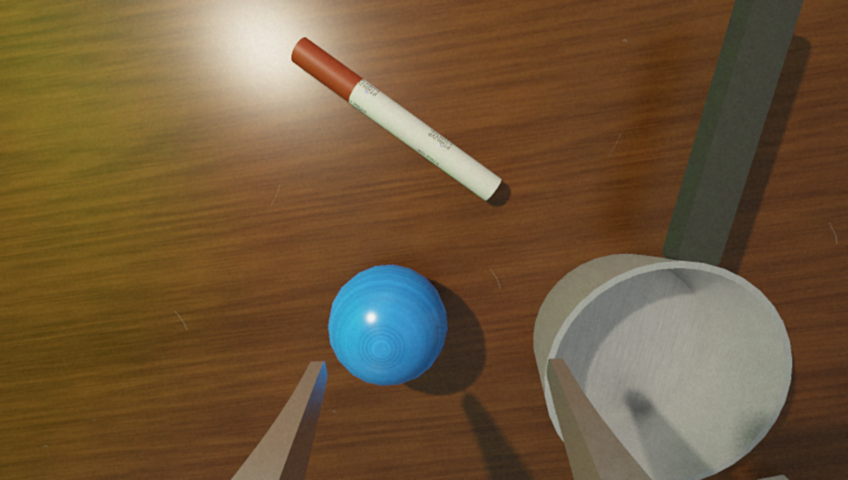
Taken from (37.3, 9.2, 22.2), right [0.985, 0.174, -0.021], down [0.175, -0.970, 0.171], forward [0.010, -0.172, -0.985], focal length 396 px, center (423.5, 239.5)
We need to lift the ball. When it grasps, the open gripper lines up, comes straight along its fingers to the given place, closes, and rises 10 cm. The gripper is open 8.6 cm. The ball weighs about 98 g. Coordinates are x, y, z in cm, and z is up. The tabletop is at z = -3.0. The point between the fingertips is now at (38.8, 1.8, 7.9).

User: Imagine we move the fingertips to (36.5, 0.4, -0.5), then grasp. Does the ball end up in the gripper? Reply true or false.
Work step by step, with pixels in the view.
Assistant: Open fingertips: (321, 315) and (464, 313)
Their height above the table: 2.5 cm
Way in: clear.
The fingers overlap it by 4.3 cm from their tips.
Width at the pads: 6.8 cm
Once gripped, the pads press on it head-on.
Weight: about 98 g
Center of mass: (388, 323)
The pads can hold that.
Answer: true
